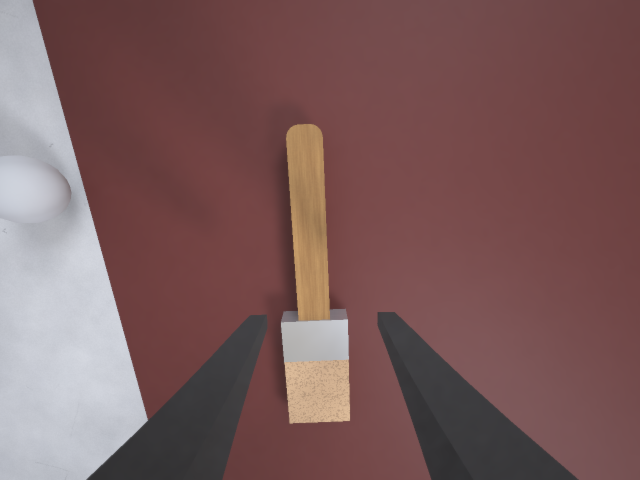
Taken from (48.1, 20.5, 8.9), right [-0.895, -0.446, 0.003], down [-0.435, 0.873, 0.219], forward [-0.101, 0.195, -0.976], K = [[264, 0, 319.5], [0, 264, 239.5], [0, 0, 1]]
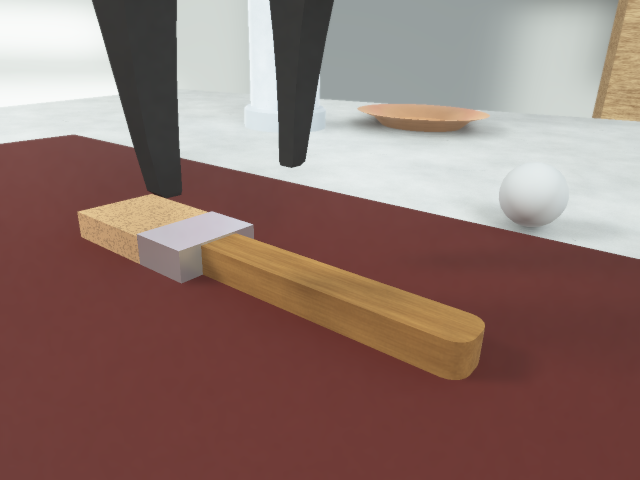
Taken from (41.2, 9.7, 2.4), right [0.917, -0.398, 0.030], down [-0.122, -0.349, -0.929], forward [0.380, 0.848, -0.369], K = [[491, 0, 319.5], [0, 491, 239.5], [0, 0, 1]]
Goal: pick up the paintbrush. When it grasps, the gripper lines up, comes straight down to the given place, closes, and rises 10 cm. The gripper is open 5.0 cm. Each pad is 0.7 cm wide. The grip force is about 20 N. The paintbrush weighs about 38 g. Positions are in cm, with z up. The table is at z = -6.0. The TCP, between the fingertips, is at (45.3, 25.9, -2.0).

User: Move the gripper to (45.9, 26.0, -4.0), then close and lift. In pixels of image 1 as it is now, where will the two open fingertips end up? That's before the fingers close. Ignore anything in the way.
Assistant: (263, 295) and (358, 293)

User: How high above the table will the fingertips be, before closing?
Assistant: 2.0 cm

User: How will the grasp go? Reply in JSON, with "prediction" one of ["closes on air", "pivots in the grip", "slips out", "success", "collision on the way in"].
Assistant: {"prediction": "closes on air"}
